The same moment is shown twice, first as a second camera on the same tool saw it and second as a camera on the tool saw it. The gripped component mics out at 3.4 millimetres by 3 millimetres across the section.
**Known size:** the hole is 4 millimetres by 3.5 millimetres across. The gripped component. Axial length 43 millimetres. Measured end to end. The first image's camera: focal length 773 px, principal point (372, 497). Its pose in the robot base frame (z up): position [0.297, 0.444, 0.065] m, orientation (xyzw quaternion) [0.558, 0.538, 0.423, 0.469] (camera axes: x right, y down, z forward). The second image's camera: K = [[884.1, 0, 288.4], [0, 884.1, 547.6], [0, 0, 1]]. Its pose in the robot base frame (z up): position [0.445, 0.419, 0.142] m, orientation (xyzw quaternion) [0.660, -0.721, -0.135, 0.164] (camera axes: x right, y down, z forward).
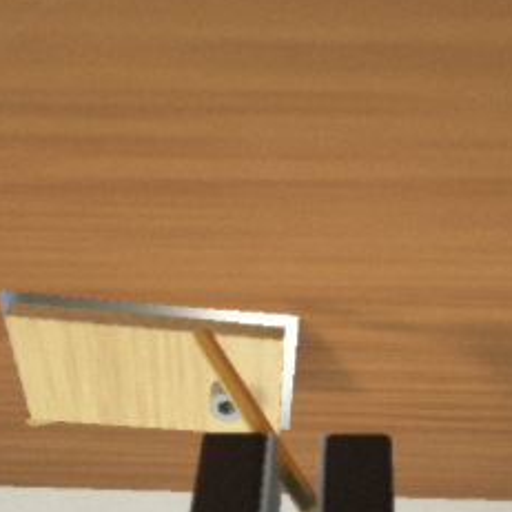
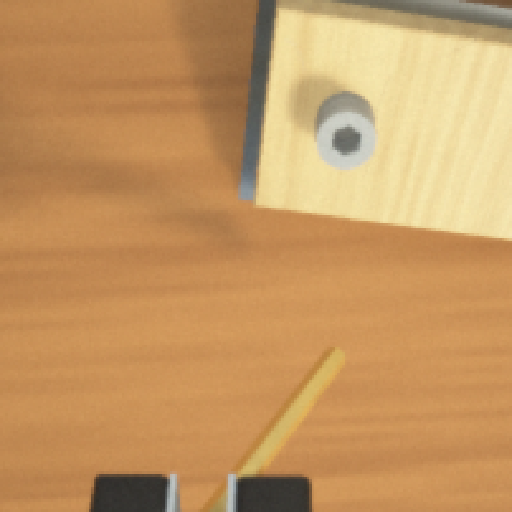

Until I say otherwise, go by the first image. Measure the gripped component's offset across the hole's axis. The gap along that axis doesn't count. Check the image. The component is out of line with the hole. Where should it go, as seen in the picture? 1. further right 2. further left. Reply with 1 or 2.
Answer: 1
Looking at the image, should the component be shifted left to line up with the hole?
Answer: No
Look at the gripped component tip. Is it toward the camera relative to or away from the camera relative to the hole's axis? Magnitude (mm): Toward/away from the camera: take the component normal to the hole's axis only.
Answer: toward, 25.7 mm
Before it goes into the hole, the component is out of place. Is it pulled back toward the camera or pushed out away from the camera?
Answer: Pulled back
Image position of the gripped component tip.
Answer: (201, 334)
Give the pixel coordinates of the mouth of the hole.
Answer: (227, 408)
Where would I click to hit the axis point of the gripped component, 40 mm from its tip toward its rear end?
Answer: (306, 501)
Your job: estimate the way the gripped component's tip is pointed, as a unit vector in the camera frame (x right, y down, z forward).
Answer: [-0.48, -0.69, 0.53]
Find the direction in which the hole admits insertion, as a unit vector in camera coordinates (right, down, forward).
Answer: [-0.04, -0.76, 0.65]
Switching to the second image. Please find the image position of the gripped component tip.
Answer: (336, 355)
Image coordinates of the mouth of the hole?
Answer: (346, 141)
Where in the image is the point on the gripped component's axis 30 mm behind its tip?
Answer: (234, 487)
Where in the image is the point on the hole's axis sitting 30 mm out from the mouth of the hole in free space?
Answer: (353, 287)
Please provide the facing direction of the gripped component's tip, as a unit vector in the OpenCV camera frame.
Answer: [0.46, -0.68, 0.57]
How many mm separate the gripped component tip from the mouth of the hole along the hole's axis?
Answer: 10.7 mm
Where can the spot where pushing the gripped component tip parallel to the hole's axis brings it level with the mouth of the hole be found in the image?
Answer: (334, 308)
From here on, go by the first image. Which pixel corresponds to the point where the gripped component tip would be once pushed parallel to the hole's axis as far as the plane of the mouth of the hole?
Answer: (208, 297)
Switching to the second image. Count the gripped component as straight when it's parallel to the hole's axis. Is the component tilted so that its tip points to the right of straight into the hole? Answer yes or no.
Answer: yes
